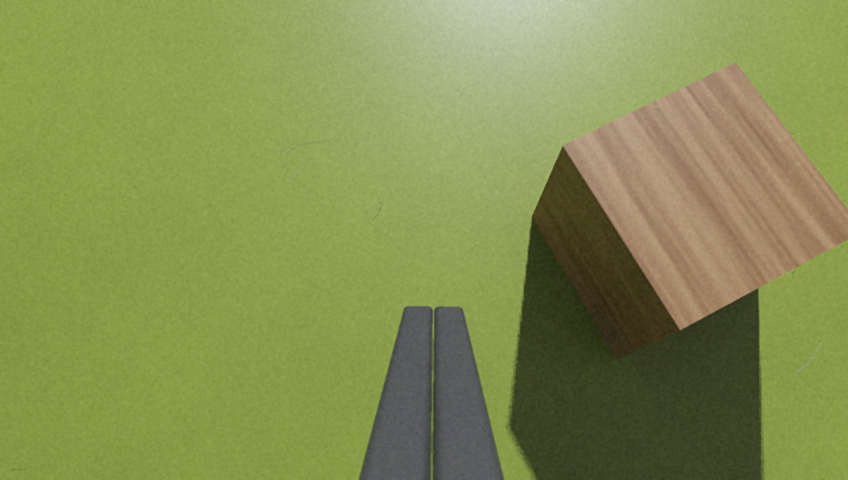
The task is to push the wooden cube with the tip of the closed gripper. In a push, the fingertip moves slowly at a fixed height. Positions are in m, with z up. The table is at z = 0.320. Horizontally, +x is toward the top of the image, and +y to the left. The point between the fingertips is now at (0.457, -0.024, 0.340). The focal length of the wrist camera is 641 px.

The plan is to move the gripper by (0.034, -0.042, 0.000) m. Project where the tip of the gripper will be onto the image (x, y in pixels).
(655, 162)

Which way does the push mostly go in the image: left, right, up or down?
right

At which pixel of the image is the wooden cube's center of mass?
(671, 222)

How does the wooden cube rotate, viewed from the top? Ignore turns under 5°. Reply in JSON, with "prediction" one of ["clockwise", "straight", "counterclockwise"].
{"prediction": "clockwise"}

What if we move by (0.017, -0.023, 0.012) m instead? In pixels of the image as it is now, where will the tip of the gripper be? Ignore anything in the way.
(572, 227)

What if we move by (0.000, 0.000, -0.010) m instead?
(433, 349)

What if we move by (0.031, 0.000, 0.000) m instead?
(432, 175)
